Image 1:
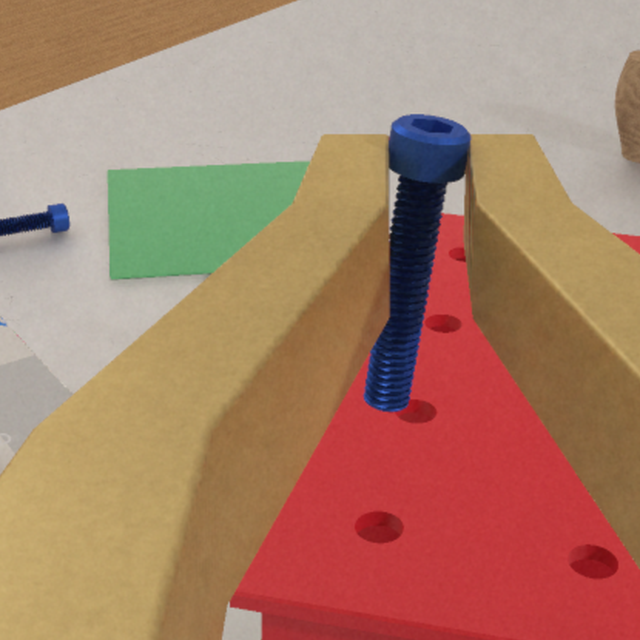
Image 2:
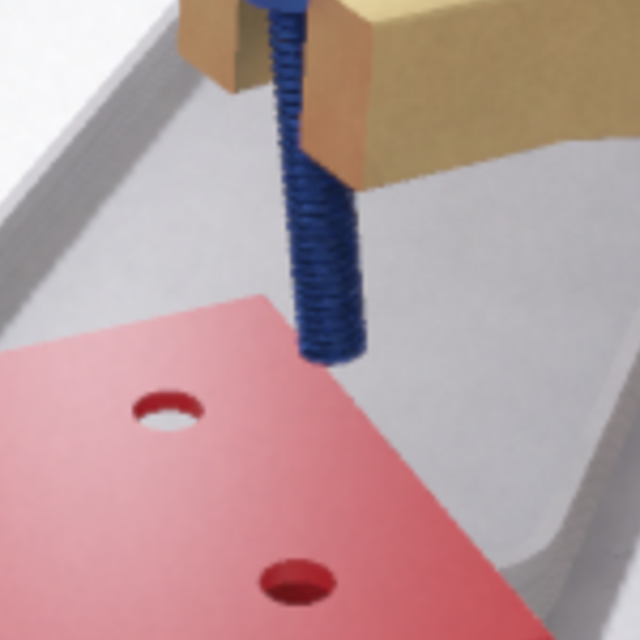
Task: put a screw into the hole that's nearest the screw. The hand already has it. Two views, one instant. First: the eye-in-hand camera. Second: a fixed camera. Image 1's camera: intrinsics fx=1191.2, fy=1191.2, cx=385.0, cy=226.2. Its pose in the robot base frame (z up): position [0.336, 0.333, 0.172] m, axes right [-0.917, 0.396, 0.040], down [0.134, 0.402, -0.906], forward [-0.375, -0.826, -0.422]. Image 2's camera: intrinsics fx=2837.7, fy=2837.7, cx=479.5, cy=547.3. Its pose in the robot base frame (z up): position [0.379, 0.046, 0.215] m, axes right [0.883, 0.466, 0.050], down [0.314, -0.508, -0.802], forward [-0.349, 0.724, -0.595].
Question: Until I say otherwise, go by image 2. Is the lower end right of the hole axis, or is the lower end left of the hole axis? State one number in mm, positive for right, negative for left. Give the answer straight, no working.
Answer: +2.6

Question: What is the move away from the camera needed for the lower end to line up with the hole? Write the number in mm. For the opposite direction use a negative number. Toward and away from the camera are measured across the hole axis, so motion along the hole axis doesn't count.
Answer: -2.0

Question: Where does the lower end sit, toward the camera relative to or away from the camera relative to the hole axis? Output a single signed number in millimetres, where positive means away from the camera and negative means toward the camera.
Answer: +2.0

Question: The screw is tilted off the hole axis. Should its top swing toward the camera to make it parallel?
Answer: yes

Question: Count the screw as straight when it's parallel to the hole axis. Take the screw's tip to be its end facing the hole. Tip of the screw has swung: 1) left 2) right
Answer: 2

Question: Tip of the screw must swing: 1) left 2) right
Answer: 1
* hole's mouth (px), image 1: [379, 527]
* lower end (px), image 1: [385, 400]
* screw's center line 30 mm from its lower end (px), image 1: [423, 180]
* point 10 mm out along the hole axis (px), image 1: [382, 467]
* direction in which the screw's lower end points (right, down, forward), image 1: [-0.14, 0.91, 0.38]
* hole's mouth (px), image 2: [297, 582]
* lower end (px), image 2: [332, 349]
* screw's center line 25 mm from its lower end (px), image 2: [309, 68]
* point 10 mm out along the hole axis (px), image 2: [298, 488]
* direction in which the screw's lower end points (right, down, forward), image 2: [0.04, 0.84, 0.55]
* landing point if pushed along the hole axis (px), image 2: [327, 569]
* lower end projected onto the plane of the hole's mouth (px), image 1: [379, 542]
